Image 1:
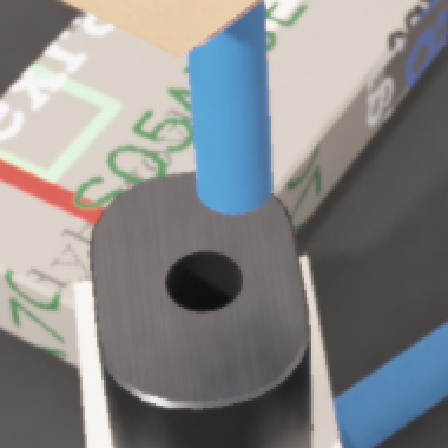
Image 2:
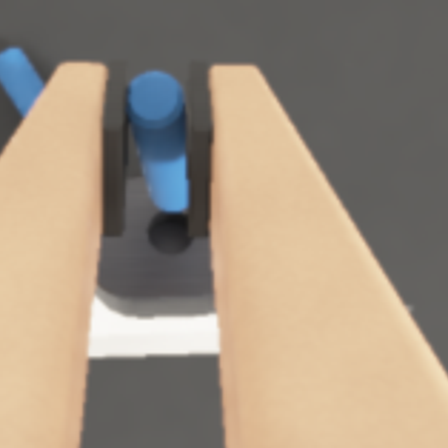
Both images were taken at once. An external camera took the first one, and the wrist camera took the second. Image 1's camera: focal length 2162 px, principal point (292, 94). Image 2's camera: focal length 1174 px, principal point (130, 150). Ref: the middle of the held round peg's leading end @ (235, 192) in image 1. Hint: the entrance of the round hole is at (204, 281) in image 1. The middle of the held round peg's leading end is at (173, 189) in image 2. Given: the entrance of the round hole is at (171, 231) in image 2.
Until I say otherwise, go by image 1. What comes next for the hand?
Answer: Swing the held round peg's top 4° towards the camera, pivoting on its tip. Move the held round peg 3.5 mm left. Then push it straight in.

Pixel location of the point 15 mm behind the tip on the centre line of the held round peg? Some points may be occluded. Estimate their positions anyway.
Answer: (228, 68)

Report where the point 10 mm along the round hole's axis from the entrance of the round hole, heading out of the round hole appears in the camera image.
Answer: (198, 212)

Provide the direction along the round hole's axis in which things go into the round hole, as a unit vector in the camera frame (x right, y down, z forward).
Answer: [0.02, 0.69, 0.73]

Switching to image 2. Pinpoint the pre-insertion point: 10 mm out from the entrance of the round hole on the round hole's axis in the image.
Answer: (172, 216)

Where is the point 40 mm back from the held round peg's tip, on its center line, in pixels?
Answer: (153, 98)

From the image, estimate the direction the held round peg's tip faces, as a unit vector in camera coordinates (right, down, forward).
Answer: [0.09, 0.29, 0.95]

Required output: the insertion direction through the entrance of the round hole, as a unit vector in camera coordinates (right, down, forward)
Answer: [0.02, 0.29, 0.96]

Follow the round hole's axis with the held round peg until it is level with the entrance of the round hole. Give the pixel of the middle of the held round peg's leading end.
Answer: (171, 210)

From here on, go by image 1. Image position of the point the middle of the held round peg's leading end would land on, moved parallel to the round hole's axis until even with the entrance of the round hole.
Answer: (240, 278)

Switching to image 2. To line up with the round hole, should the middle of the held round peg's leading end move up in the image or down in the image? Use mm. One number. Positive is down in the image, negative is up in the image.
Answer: 3.5

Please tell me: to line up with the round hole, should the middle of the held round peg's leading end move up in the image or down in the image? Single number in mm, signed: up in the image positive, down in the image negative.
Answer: -3.5
